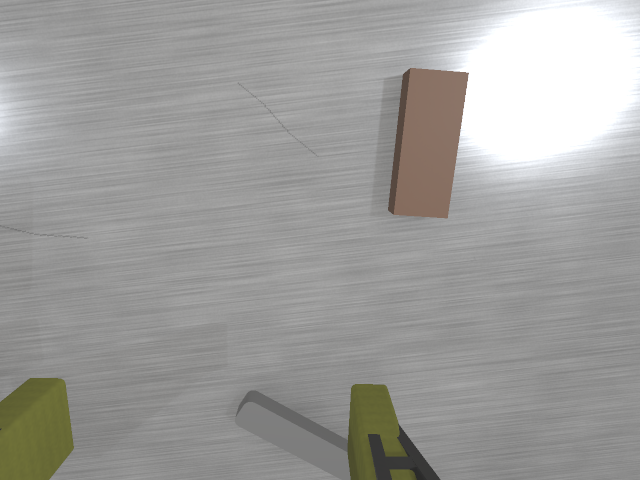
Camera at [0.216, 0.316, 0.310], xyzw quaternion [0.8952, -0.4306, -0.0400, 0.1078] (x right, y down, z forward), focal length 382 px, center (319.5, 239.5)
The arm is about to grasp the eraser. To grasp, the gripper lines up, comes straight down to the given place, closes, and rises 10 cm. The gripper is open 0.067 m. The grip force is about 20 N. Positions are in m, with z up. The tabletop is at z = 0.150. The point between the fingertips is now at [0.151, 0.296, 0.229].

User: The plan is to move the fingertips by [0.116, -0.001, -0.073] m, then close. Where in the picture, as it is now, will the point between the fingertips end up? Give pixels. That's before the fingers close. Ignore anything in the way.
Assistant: [439, 77]

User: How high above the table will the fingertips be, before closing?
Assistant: 0.006 m

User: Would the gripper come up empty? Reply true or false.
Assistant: false
